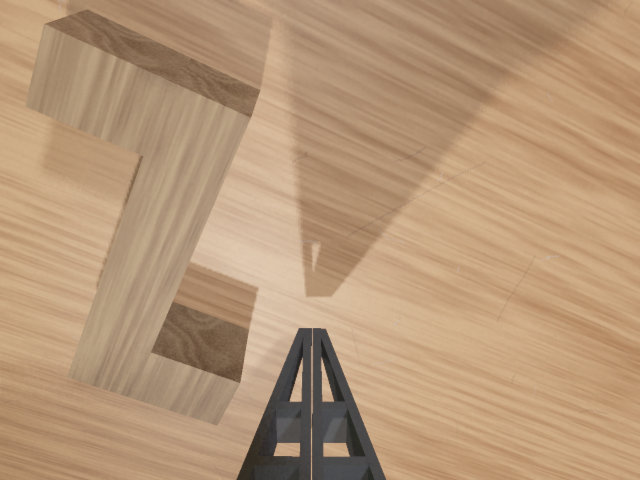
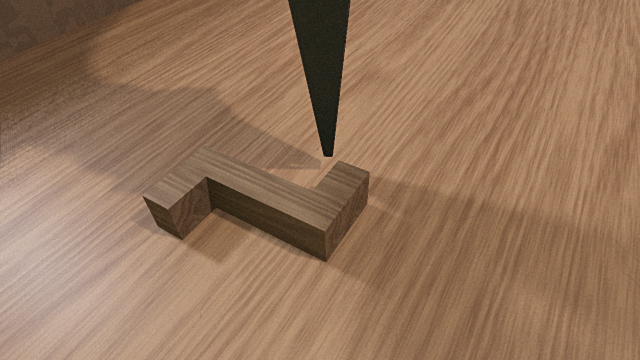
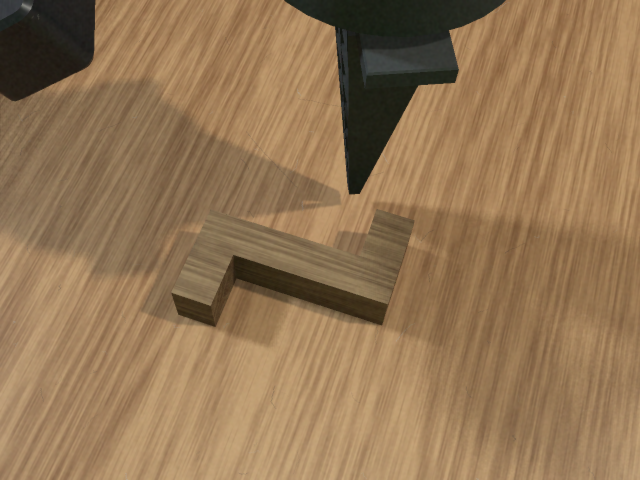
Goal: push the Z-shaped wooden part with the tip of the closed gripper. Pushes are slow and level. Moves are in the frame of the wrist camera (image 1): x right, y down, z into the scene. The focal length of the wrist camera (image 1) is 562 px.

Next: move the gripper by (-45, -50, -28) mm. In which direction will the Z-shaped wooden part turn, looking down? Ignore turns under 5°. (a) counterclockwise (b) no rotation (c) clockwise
a

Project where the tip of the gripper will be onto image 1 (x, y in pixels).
(83, 107)

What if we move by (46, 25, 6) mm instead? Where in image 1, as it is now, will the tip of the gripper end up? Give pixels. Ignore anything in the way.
(488, 428)
